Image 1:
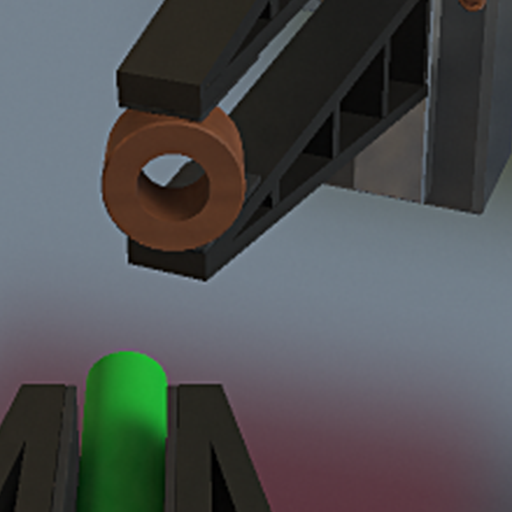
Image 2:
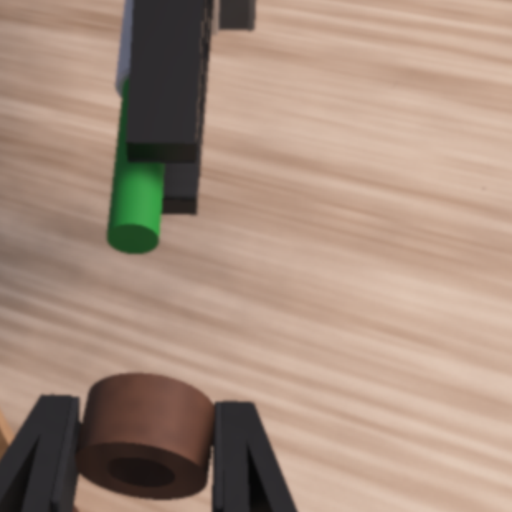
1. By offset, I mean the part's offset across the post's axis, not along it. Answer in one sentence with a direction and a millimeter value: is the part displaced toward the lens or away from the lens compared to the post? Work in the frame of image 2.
It is displaced 5 mm toward the lens.

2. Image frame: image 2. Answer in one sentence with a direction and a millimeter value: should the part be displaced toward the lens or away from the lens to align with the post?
It should be displaced 5 mm away from the lens.

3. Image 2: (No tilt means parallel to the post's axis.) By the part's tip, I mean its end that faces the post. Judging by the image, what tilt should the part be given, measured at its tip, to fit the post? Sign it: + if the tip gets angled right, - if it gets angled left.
-6°

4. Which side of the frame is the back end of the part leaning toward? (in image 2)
Left

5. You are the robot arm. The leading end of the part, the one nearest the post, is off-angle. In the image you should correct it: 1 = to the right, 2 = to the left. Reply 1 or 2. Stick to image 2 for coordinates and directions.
2

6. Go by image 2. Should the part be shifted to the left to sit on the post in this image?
Yes

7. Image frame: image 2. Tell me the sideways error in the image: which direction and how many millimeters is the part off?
Right, 4 mm

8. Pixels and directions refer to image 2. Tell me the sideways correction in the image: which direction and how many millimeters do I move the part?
Left, 4 mm
